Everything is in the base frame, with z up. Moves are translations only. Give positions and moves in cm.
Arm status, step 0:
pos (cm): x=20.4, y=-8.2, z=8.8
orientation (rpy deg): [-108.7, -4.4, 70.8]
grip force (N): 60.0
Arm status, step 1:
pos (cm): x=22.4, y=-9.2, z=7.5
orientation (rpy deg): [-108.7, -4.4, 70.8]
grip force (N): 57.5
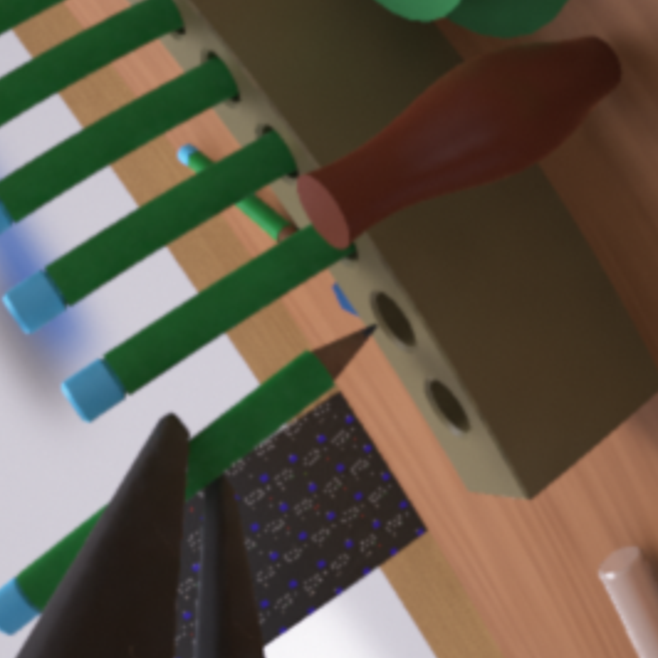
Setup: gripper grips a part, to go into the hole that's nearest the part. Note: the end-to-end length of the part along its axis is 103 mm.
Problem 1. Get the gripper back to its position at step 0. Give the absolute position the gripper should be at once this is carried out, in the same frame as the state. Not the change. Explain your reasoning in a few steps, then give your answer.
Now at x=22.4, y=-9.2, z=7.5
Move by x=-2.0, y=1.0, z=1.3
x: 22.4 - 2.0 = 20.4
y: -9.2 + 1.0 = -8.2
z: 7.5 + 1.3 = 8.8
Answer: x=20.4, y=-8.2, z=8.8
